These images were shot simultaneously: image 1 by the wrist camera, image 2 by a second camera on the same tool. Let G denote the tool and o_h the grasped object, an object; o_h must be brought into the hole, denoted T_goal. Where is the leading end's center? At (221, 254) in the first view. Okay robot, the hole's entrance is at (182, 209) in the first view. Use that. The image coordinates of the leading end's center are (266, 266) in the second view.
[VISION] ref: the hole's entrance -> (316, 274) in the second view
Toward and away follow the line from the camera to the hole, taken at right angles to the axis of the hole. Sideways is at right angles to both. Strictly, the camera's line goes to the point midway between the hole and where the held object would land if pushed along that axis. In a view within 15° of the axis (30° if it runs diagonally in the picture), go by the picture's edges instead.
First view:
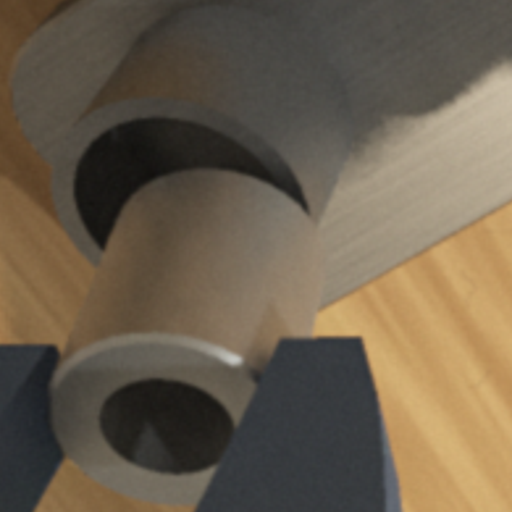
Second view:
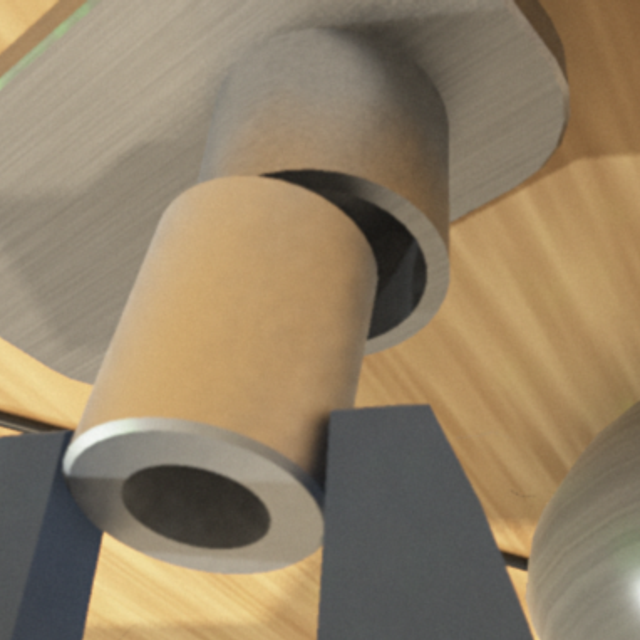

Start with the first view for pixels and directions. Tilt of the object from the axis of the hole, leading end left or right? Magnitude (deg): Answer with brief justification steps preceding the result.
Leading end at (221, 254)
20 mm back along its center line: (183, 376)
If it were straight, that would be at (163, 370)
The difference has a component of 21.2 px right
At about 11.13 px/mm, that's 21.2 / 11.13 = 1.9 mm
Its tail end leans asin(1.9 / 20) = 5° that way, so its leading end points left
Answer: 5 degrees left
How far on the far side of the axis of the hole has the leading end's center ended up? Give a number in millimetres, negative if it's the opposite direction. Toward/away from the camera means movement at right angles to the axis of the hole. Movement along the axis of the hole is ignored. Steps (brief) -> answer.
The first view: leading end at (221, 254), hole at (182, 209)
The second view: leading end at (266, 266), hole at (316, 274)
Let g be the gap along the axis, d the offset away from the first view's camera, and s the offset to the right in the first view
s ≈ 5.5 mm
In the first view it looks 2.3 mm out along the axis: 0.6 g + 0.8 d - 0.02 s = 2.3
In the second view it looks -0.2 mm out along the axis: 0.72 g - 0.65 d - 0.24 s = -0.2
Solving: g = 2.5 mm, d = 1.1 mm
Answer: 1.1
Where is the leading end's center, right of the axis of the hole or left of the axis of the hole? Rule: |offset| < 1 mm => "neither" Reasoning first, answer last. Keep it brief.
Leading end at (221, 254), hole at (182, 209)
Gap along the axis ≈ 2.6 mm
Pushed straight in, it lands at (228, 241)
Its miss has a component of 55.8 px right
Scale that way ≈ 10.08 px/mm
Offset = 55.8 / 10.08 = 5.5 mm
Answer: right
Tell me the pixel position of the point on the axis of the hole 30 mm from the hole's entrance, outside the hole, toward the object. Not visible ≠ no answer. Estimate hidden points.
(82, 385)
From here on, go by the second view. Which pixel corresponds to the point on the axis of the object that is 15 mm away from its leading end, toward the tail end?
(231, 387)
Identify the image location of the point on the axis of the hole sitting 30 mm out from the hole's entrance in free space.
(288, 541)
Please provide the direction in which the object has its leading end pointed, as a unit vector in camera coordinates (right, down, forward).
[0.13, -0.77, 0.62]
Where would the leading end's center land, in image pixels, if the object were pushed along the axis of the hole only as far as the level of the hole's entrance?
(269, 247)
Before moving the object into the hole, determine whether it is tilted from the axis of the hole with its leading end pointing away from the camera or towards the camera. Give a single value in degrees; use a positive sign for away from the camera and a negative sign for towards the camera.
1
